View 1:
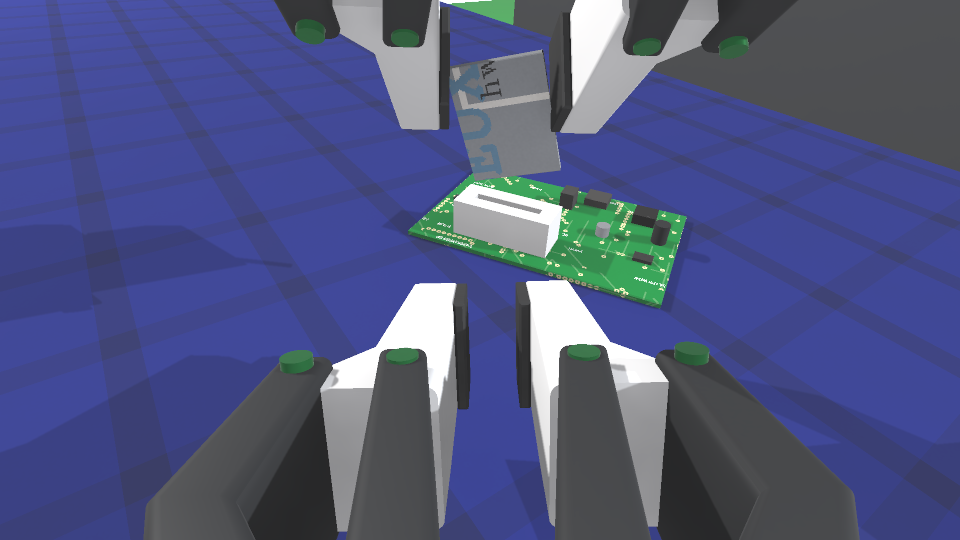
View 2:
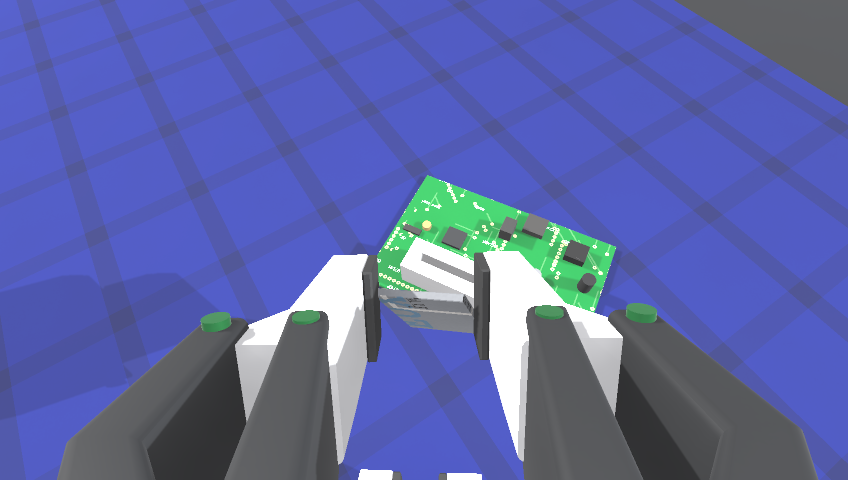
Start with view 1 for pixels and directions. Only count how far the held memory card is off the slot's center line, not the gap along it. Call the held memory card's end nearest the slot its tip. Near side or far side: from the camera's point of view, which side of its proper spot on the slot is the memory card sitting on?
Near side

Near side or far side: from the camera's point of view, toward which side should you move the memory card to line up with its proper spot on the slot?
Far side

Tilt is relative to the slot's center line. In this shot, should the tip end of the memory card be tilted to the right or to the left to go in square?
It should be tilted to the left.

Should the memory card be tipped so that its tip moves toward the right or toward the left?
Its tip should move toward the left.

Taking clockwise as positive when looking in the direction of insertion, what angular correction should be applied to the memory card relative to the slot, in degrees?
16.2°

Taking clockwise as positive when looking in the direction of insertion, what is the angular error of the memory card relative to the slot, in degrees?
-16.2°

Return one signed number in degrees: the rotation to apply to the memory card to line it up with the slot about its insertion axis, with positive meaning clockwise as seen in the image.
16.2

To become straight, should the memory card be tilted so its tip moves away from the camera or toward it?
It should be tilted so its tip moves toward the camera.

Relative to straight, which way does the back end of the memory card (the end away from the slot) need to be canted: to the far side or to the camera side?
Far side

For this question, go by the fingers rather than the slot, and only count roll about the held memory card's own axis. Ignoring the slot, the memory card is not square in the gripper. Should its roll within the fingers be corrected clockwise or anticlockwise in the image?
Anticlockwise

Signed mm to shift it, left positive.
2 mm
